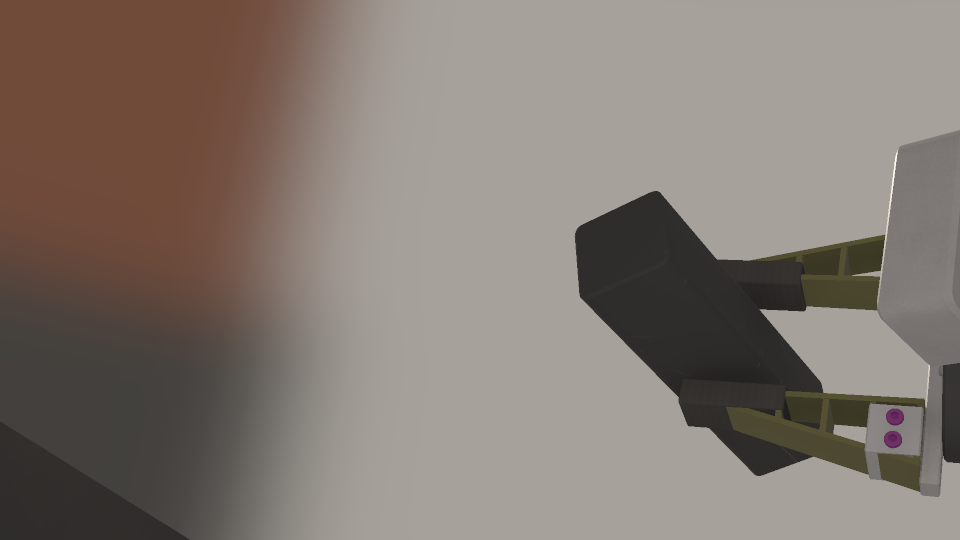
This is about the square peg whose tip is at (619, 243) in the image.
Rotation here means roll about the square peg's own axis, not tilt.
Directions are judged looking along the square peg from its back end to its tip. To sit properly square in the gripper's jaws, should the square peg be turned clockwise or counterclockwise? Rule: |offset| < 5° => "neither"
Counterclockwise
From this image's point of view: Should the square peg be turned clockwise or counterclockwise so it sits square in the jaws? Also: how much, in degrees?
18.3° clockwise
